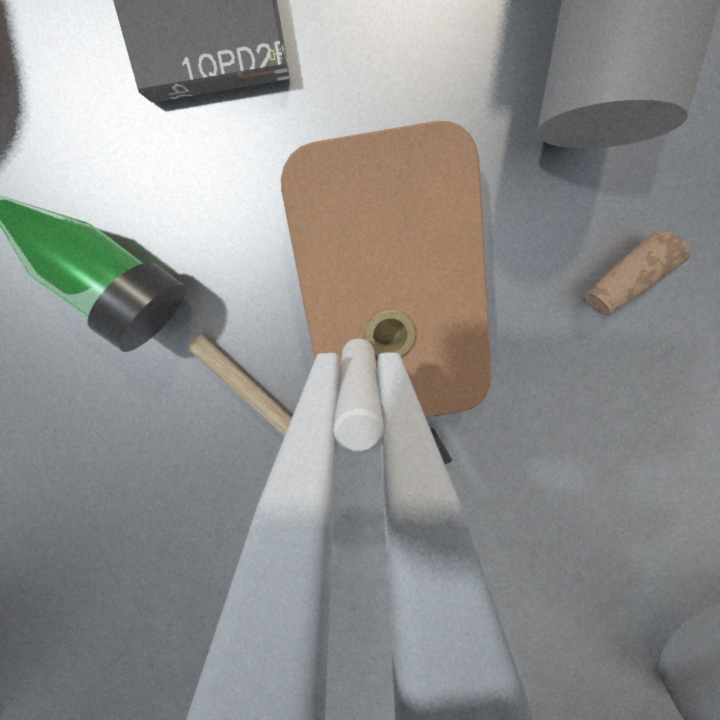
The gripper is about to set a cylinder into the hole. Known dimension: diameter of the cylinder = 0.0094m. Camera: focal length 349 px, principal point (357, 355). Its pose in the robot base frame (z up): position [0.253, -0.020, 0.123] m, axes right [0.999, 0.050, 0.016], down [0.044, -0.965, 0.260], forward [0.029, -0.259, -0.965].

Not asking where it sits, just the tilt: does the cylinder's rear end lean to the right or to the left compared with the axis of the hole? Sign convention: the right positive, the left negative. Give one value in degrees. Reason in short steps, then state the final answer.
Leading end at (358, 352)
30 mm back along its center line: (358, 404)
If it were straight, that would be at (360, 389)
The difference has a component of 2.3 px to the left
At about 4.7 px/mm, that's 2.3 / 4.7 = 0.5 mm
Its rear end leans asin(0.5 / 30) = 1° that way, so its leading end points to the right
Answer: -1
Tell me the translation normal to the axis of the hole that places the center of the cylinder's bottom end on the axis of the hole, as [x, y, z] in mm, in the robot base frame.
[9.4, 5.0, 0.0]
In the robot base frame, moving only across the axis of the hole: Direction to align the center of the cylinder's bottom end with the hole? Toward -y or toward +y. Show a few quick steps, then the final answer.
Move to the right ≈ 9.6 mm, along [1.00, 0.05, 0.00]
Move toward the bottom of the picture ≈ -4.5 mm, along [0.05, -1.00, 0.00]
y: 9.6 × 0.05 + -4.5 × -1.0 = 5.0 mm
Answer: +y
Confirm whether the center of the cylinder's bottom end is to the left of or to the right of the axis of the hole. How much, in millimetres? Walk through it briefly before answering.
Leading end at (358, 352), hole at (390, 335)
Gap along the axis ≈ 3.4 mm
Pushed straight in, it lands at (358, 350)
Its miss has a component of 31.9 px to the left
Scale that way ≈ 3.31 px/mm
Offset = 31.9 / 3.31 = 9.6 mm
Answer: left, 9.6 mm
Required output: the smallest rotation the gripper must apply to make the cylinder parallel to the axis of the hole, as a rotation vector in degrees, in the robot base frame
[-7, 1, 0]
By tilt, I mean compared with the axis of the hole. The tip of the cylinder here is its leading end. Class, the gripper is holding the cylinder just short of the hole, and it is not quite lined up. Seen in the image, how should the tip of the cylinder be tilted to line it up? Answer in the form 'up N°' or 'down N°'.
down 7°
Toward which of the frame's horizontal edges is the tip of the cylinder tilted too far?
Toward the top edge
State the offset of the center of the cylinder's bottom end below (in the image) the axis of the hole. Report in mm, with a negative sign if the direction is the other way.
+4.5
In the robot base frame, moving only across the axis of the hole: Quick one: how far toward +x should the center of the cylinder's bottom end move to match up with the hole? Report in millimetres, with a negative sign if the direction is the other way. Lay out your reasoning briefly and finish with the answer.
Move to the right ≈ 9.6 mm, along [1.00, 0.05, 0.00]
Move toward the bottom of the picture ≈ -4.5 mm, along [0.05, -1.00, 0.00]
x: 9.6 × 1.0 + -4.5 × 0.05 = 9.4 mm
Answer: +9.4
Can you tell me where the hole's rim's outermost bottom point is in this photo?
(389, 351)
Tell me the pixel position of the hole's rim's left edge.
(373, 335)
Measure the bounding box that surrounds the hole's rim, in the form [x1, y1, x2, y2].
[373, 318, 407, 351]
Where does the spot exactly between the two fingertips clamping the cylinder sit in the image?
(358, 369)
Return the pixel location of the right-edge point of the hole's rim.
(407, 335)
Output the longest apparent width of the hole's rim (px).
35 px
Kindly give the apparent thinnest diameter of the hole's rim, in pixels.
33 px
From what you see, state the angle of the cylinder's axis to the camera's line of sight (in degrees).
22°
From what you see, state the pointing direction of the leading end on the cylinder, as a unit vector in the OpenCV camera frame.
[0.00, -0.37, 0.93]
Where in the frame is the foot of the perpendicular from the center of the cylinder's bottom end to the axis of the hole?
(391, 337)
